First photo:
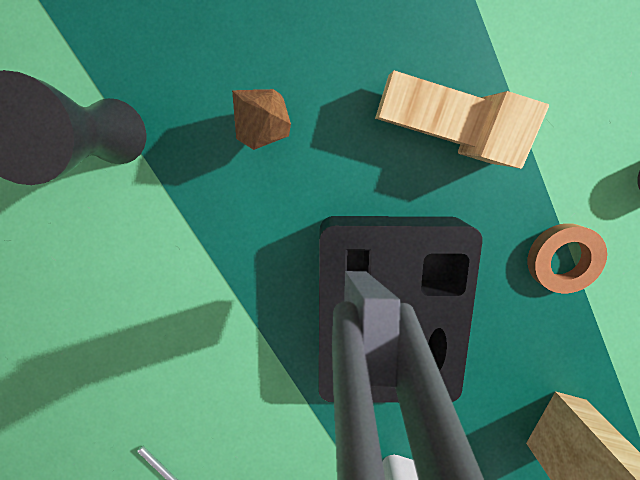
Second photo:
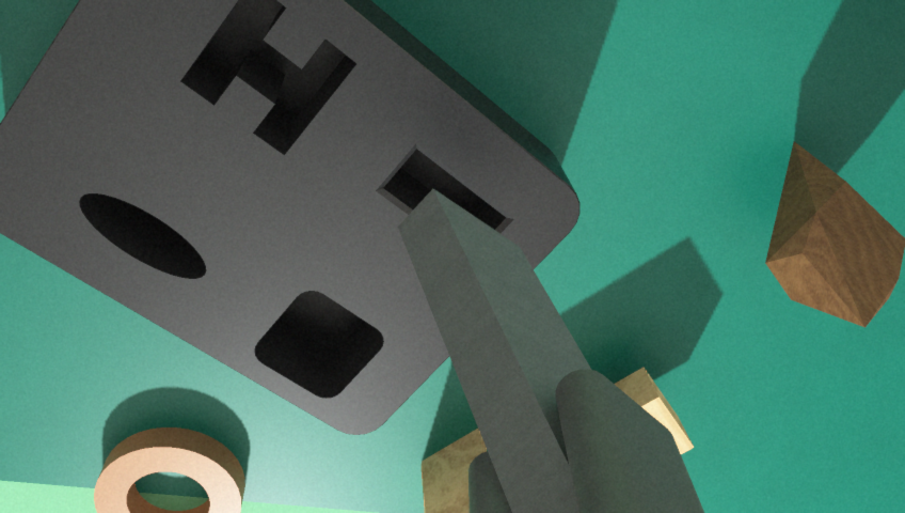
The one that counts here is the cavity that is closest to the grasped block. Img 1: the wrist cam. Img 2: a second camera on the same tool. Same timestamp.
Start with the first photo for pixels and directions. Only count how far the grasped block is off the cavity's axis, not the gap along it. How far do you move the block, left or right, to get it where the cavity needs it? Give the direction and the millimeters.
4.5 mm right
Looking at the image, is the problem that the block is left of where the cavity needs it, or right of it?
It's left of it.
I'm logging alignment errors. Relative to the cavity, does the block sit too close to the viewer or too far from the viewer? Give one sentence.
It sits too far from the viewer.
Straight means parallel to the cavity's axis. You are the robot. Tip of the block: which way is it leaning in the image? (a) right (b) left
b
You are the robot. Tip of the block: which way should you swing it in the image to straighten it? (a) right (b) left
a
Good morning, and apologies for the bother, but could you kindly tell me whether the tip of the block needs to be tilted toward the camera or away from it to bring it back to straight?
Toward
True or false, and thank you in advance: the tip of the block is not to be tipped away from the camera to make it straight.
True
